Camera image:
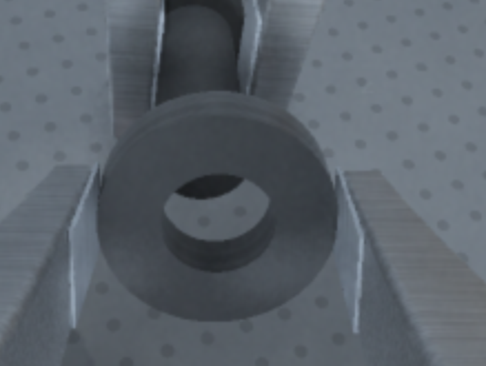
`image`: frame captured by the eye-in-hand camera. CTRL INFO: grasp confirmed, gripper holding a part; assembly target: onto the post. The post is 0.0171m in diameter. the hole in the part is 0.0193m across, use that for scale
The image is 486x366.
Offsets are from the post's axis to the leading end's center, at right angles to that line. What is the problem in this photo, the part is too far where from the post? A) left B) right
B
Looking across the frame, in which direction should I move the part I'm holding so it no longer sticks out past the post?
To the left.
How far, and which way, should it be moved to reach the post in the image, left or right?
1.7 mm left
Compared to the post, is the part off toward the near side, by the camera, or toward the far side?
Toward the far side, 5.0 mm.
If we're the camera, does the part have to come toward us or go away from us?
toward us
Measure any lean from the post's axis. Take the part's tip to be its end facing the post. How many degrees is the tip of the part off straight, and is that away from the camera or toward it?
8°, away from the camera
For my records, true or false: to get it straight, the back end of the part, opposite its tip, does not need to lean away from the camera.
False
